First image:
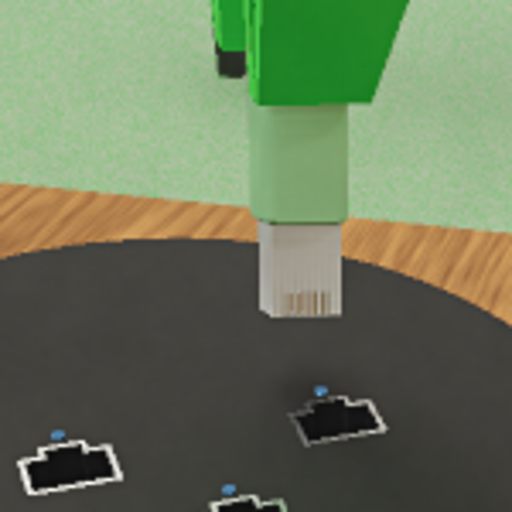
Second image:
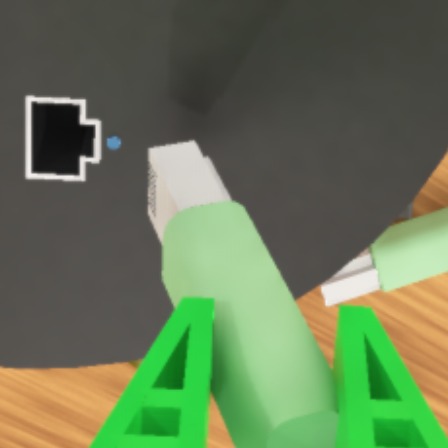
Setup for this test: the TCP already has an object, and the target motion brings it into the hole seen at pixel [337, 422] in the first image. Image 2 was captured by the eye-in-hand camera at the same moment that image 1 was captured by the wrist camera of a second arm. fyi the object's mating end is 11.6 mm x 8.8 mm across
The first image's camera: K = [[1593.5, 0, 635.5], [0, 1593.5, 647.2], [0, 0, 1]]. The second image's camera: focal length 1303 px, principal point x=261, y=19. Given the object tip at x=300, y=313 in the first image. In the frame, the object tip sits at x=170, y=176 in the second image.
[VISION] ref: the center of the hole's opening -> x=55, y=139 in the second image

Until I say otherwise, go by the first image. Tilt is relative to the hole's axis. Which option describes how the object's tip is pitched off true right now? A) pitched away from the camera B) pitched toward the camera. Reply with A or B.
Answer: B
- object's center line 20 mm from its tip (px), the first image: x=299, y=187
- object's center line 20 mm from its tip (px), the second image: x=215, y=268
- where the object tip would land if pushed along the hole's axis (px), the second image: x=174, y=142
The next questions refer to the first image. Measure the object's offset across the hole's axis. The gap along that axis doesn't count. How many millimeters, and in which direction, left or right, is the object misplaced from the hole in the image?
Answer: 6 mm, left
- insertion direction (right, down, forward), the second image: [-0.01, -0.40, 0.92]
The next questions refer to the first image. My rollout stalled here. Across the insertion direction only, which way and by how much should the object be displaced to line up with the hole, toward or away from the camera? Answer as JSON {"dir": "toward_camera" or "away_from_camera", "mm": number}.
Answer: {"dir": "toward_camera", "mm": 17}
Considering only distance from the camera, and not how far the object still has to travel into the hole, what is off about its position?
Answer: It is too far from the camera
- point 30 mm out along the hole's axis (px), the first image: x=335, y=259
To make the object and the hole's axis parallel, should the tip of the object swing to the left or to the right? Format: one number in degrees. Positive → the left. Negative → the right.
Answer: -1
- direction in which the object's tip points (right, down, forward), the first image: [-0.07, 0.92, 0.39]
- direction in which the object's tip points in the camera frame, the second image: [-0.35, -0.51, 0.79]
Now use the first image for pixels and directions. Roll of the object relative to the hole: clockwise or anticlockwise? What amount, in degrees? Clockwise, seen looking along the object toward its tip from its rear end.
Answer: 2 degrees anticlockwise
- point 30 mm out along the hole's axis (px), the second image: x=23, y=253
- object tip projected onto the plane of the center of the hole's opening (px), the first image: x=302, y=362
